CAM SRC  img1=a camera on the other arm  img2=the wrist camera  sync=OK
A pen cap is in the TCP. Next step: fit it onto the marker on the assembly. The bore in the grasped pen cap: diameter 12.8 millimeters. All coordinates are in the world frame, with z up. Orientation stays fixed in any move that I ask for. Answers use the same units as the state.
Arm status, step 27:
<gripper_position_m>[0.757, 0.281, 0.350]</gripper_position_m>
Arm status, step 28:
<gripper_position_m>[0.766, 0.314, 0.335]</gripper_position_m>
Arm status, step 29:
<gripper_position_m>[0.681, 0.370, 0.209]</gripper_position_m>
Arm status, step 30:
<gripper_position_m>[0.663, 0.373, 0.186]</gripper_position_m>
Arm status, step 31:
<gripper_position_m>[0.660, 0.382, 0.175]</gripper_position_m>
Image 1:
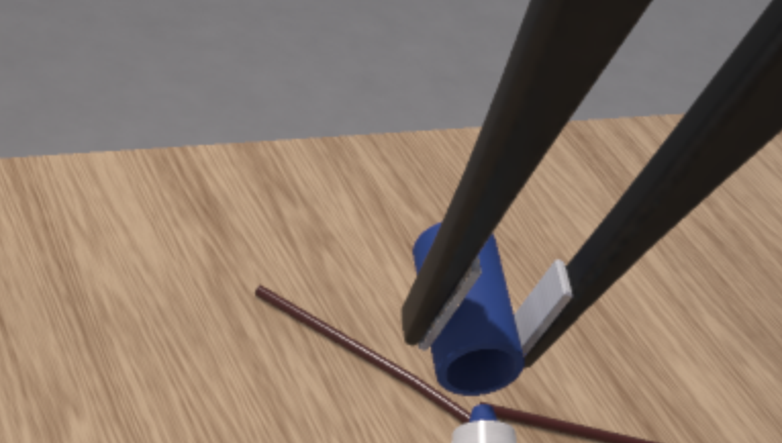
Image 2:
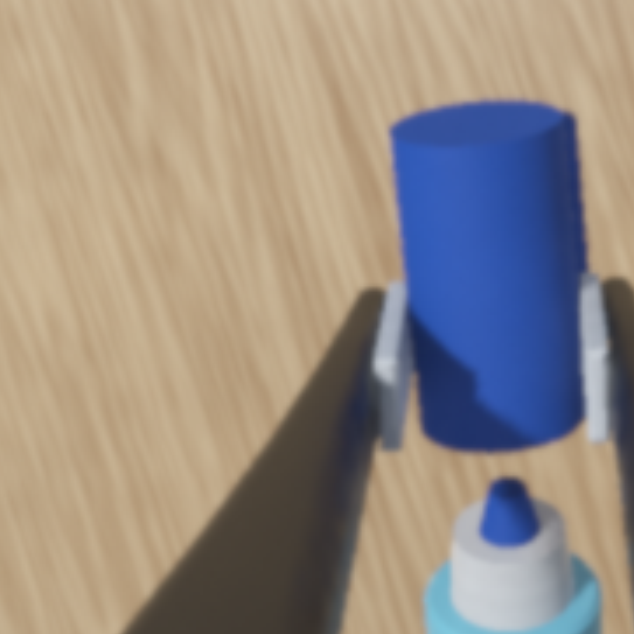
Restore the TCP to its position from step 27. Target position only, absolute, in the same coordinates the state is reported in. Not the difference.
[0.757, 0.281, 0.350]
